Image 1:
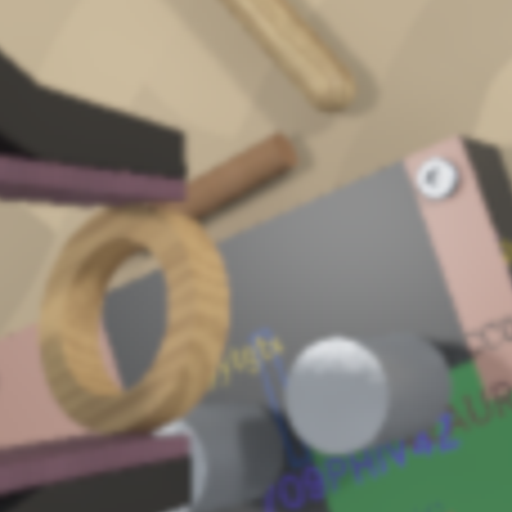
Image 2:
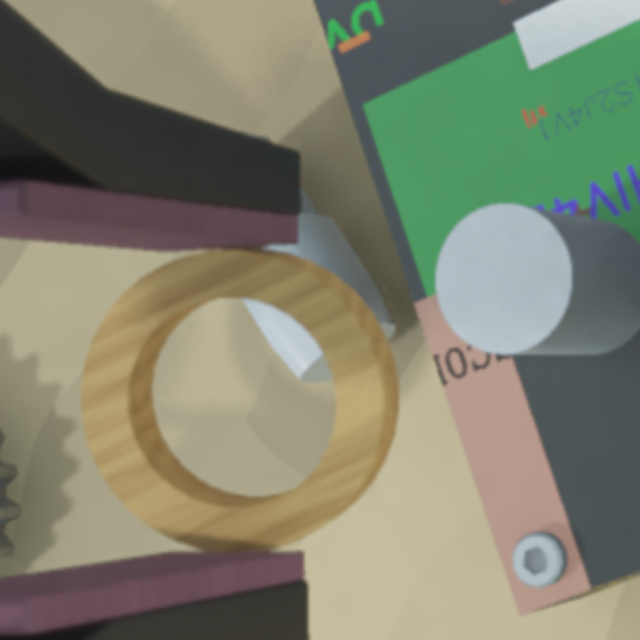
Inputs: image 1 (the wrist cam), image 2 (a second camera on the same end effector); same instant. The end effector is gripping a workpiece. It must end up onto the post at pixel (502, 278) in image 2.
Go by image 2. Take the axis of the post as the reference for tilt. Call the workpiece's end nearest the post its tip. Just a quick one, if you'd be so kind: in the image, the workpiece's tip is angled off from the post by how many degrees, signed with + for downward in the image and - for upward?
-6°

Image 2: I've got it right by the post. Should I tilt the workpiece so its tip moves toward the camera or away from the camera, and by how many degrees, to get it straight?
Tip toward the camera, 15°

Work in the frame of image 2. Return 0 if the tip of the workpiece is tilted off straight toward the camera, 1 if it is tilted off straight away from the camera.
1

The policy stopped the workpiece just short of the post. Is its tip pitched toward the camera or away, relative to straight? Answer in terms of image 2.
Its tip is pitched away from the camera.

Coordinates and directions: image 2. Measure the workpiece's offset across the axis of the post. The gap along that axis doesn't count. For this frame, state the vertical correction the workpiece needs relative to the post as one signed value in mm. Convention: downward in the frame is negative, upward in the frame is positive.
+12 mm

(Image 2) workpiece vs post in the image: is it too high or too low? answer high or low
low
